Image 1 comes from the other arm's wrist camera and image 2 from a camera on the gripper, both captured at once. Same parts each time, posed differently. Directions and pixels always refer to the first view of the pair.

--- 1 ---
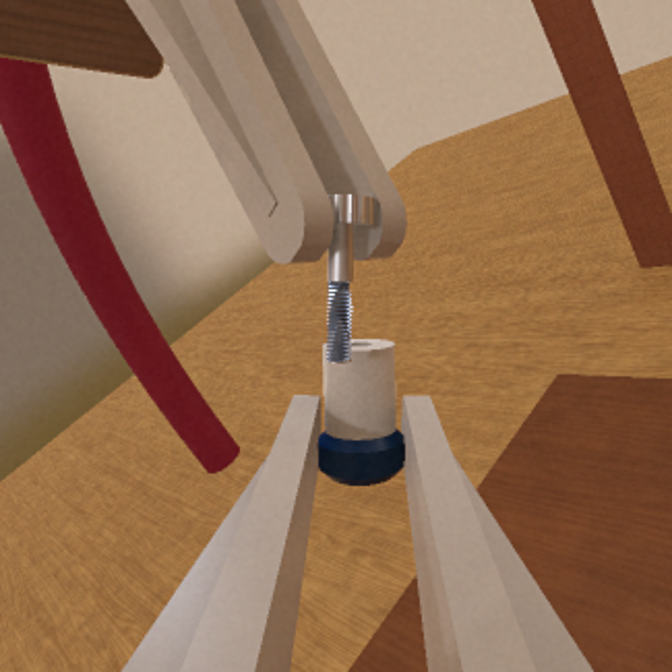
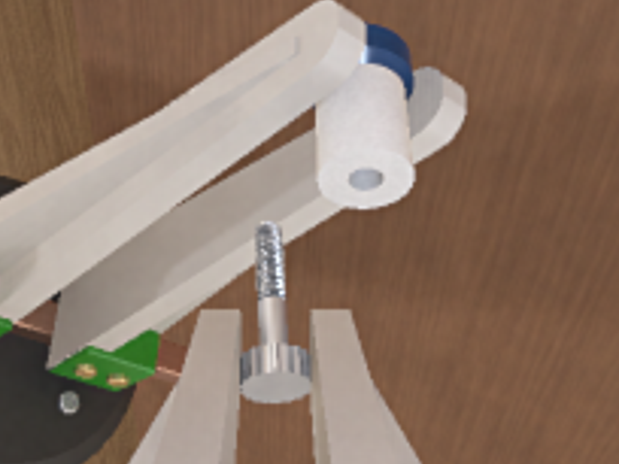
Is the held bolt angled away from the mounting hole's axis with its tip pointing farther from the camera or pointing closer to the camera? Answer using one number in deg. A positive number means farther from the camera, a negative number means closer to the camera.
-0.9
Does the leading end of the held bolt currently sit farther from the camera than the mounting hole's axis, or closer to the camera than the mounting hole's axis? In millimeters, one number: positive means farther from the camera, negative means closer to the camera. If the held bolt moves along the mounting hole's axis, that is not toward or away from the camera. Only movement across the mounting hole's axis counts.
-17.0
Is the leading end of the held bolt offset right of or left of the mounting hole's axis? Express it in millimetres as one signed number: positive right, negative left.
-3.4

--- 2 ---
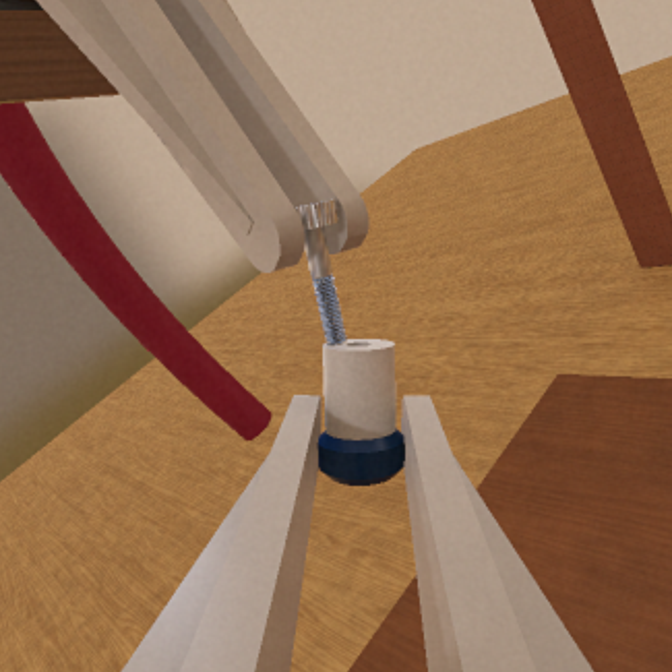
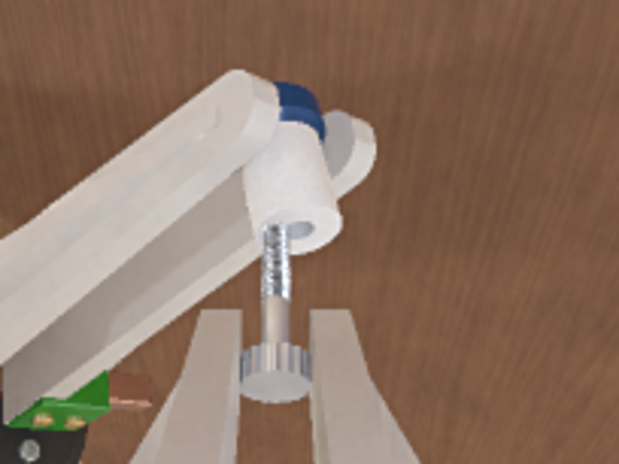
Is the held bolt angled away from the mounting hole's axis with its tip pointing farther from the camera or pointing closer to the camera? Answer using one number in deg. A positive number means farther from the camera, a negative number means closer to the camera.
4.8
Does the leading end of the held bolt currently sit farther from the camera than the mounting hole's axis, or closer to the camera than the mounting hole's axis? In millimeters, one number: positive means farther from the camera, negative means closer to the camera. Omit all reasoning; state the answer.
-0.8
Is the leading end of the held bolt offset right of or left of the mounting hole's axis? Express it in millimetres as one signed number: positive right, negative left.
-3.9
